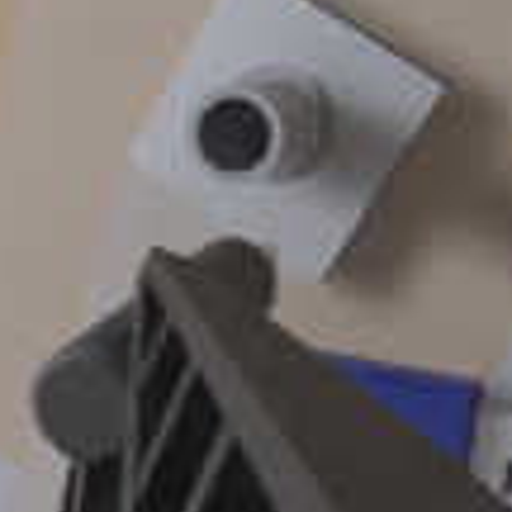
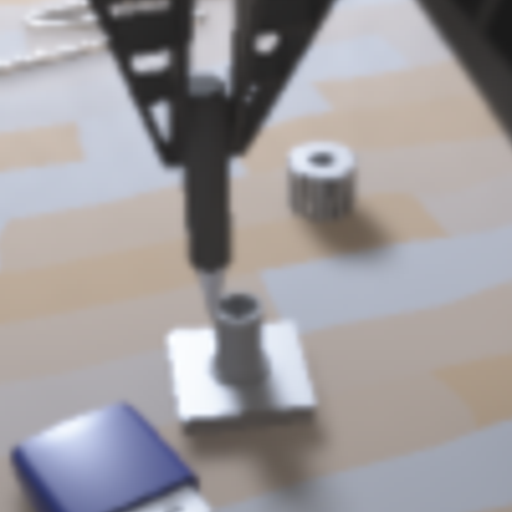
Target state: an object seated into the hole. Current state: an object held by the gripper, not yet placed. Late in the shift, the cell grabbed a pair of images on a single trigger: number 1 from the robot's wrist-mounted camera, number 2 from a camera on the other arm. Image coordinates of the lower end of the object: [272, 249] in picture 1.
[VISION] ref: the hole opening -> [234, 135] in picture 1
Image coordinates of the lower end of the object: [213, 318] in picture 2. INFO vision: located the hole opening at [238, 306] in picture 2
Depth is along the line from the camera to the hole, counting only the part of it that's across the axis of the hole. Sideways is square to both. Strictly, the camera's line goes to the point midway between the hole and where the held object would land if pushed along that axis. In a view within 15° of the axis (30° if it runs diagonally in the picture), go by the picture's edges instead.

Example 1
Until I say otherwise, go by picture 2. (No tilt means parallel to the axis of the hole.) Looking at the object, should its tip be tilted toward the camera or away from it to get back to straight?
toward

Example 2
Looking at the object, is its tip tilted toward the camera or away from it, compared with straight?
away

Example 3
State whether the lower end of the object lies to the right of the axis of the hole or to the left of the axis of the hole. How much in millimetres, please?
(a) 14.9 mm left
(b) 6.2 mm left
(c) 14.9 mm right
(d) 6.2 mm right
b

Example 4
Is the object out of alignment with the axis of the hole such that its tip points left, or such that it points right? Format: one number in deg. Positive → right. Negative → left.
+1

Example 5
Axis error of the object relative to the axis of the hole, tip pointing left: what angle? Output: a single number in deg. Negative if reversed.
-1

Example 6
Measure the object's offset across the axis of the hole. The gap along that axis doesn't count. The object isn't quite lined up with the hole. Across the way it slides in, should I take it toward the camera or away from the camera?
away

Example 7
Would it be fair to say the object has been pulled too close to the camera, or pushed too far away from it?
pulled
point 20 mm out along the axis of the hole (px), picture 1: [183, 148]
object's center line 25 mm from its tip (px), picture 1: [219, 293]
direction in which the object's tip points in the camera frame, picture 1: [0.34, -0.15, 0.93]
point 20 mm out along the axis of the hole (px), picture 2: [237, 243]
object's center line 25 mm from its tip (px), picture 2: [209, 239]
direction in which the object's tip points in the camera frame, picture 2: [0.05, 0.81, 0.59]
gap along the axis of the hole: 7.5 mm
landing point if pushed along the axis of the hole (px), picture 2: [214, 342]
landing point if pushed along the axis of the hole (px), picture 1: [288, 240]
